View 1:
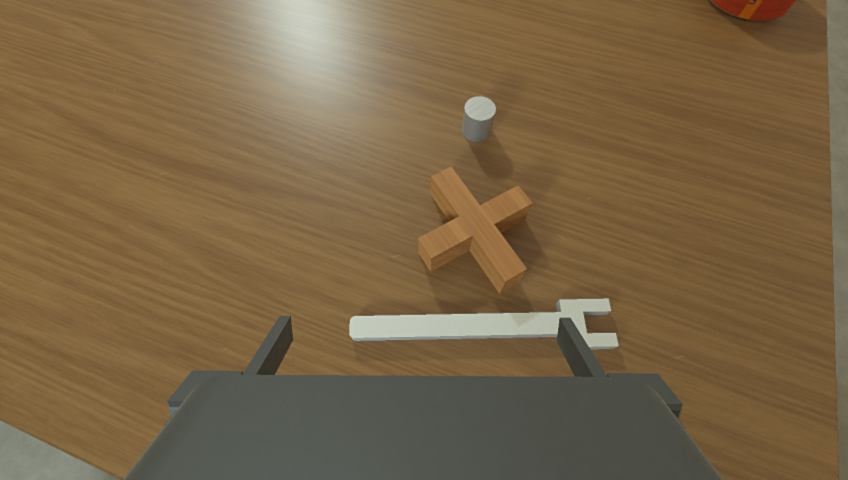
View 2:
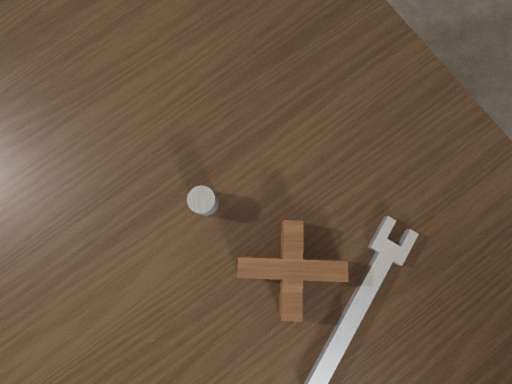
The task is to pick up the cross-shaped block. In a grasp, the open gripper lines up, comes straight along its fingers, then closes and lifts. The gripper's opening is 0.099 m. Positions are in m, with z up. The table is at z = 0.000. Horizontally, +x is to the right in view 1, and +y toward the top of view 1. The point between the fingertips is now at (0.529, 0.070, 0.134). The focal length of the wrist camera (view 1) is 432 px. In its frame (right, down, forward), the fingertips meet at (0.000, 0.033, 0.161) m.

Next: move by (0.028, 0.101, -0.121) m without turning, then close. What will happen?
It's held firmly, and lifts cleanly.

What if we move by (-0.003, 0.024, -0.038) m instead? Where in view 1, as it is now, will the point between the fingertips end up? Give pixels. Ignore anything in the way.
(417, 298)

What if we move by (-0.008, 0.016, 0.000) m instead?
(405, 286)
